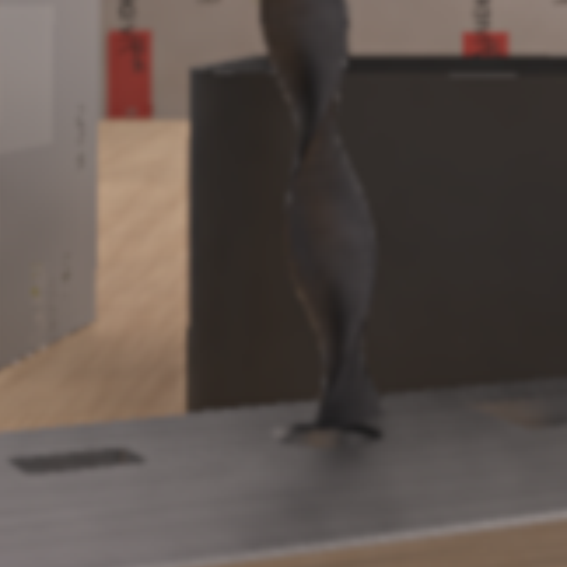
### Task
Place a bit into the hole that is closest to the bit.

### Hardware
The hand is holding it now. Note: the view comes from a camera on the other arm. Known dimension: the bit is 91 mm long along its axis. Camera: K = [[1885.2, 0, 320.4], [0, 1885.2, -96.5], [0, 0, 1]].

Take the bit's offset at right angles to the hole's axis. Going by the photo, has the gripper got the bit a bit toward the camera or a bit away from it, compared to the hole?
A bit away from the camera, 3.8 mm.
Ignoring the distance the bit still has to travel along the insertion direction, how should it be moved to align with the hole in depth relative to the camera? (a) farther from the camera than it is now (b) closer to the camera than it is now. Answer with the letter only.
b
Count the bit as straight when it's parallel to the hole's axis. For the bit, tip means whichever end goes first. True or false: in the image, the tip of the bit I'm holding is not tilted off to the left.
True
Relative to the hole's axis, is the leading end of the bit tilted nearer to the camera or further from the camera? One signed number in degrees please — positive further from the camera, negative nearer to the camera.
-1.5
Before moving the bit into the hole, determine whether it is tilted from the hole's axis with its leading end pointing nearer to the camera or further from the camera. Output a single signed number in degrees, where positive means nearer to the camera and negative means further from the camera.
+1.5
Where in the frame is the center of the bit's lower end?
(350, 420)
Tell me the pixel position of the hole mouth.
(327, 434)
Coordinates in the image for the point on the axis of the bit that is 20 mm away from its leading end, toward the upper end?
(327, 223)
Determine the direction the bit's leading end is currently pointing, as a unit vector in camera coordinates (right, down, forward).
[0.11, 0.99, -0.08]
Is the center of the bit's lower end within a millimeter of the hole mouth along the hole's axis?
yes
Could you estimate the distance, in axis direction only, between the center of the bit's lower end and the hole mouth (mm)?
0.5 mm
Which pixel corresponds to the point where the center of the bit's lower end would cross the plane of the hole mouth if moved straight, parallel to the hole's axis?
(350, 426)
